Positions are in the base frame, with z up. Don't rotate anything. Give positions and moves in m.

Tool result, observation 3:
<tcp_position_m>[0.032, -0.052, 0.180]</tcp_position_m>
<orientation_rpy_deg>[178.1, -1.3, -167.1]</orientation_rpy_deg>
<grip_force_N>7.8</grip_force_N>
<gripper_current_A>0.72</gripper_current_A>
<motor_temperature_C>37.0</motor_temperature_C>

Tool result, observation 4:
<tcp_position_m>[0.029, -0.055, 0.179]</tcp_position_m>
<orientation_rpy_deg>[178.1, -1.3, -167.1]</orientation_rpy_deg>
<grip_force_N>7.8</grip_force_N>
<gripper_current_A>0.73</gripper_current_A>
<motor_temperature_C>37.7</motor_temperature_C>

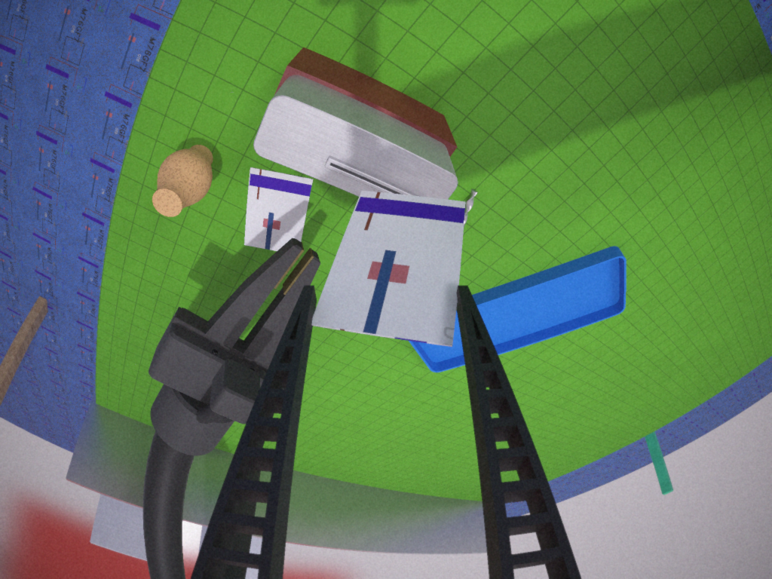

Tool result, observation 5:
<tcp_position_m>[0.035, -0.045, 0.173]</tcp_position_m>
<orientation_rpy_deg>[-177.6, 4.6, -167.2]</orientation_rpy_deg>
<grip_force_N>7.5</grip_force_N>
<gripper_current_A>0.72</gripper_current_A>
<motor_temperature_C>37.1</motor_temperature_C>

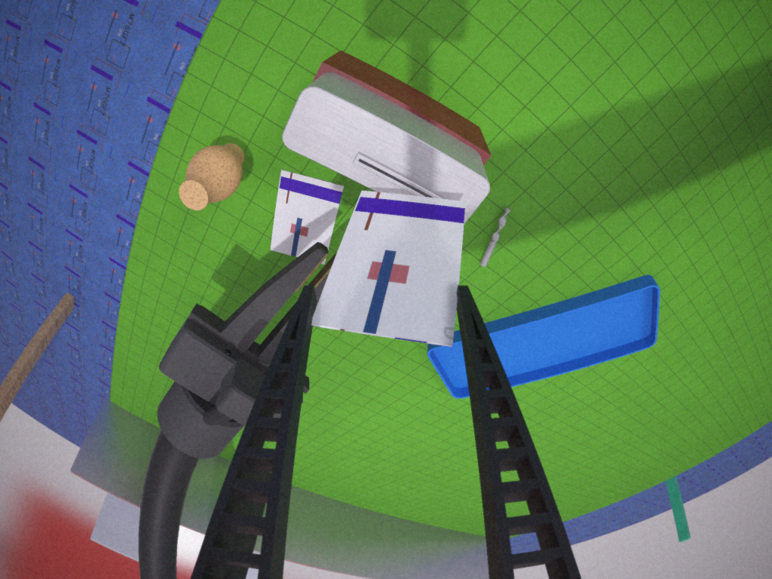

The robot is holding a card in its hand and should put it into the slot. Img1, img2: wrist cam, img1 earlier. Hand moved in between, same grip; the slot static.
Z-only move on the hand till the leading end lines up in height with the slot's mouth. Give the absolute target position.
[0.035, -0.045, 0.168]

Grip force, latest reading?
7.5 N

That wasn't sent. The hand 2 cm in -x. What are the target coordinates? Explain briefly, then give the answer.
Now at [0.035, -0.045, 0.173]
Move by [-0.020, 0.000, 0.000]
x: 0.035 - 0.020 = 0.015
y: -0.045 + 0.000 = -0.045
z: 0.173 + 0.000 = 0.173
Answer: [0.015, -0.045, 0.173]

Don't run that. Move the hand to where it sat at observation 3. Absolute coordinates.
[0.032, -0.052, 0.180]
